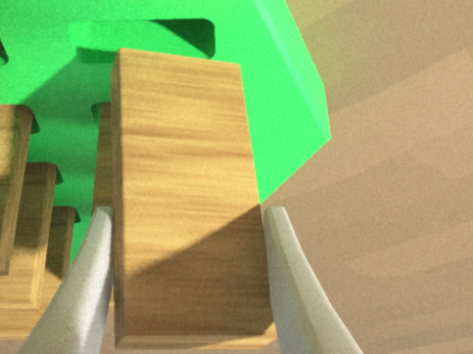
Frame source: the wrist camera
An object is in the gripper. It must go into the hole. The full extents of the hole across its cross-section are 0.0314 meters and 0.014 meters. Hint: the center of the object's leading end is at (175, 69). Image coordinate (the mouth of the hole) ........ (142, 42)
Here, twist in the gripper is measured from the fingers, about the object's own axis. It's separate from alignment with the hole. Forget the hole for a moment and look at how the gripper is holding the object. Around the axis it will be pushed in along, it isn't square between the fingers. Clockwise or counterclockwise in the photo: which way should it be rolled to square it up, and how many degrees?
counterclockwise, 17.3 degrees

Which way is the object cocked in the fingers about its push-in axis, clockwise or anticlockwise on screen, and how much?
clockwise, 17.3°

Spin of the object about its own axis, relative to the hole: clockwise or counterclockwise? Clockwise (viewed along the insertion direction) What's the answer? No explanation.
clockwise

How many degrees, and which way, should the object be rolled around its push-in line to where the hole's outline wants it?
19.5° counterclockwise.

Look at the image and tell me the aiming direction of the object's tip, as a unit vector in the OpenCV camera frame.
[-0.07, -0.86, 0.50]

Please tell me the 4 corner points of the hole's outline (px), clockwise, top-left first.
(64, 21), (215, 17), (215, 61), (77, 64)

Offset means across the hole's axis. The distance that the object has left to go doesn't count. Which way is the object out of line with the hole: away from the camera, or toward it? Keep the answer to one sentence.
It is out of line away from the camera.

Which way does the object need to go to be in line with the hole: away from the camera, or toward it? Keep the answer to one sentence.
It needs to go toward the camera.

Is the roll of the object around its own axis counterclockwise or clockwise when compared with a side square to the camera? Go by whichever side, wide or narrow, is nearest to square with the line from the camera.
clockwise

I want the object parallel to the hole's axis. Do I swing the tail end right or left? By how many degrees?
4.3 degrees left

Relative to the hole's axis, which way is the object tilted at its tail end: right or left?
right

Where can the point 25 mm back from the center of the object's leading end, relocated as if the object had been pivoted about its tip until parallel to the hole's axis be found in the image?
(173, 171)

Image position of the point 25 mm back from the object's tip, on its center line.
(183, 171)

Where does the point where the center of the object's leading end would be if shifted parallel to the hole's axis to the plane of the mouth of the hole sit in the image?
(175, 47)
